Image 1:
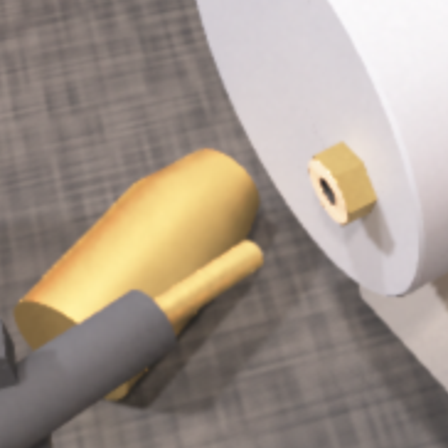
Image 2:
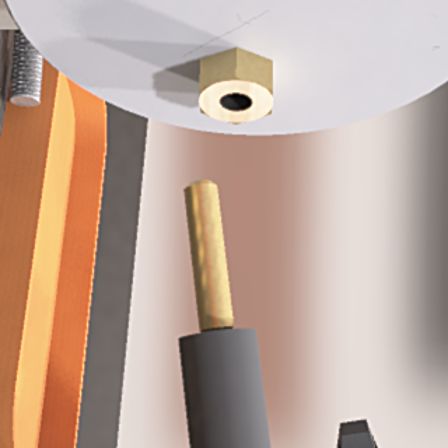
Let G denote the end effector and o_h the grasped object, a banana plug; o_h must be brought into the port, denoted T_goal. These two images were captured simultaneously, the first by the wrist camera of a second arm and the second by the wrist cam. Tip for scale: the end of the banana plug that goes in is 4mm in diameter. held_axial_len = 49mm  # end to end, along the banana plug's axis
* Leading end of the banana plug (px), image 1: [255, 252]
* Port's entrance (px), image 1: [328, 191]
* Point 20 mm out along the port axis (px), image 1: [196, 259]
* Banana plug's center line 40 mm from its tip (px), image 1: [6, 416]
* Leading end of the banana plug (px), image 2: [199, 183]
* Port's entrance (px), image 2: [236, 102]
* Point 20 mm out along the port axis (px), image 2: [233, 247]
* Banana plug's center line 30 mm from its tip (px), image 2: [229, 441]
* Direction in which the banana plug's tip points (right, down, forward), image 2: [-0.12, -0.97, 0.21]
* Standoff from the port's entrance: 11.8 mm
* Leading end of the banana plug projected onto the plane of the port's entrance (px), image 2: [203, 100]
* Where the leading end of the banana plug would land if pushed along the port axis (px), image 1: [330, 212]
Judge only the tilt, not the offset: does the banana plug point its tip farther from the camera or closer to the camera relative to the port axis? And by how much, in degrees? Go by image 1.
Farther, 16 deg
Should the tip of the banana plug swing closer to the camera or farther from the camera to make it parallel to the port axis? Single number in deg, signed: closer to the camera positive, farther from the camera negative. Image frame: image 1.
16
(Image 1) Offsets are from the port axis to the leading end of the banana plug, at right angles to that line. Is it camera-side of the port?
No.
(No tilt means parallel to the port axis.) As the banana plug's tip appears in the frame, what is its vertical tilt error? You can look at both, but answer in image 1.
Tip tilted up
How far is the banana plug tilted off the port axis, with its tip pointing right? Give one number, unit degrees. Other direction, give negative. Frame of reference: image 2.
-8
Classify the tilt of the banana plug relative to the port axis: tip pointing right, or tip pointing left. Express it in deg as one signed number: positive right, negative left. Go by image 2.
-8
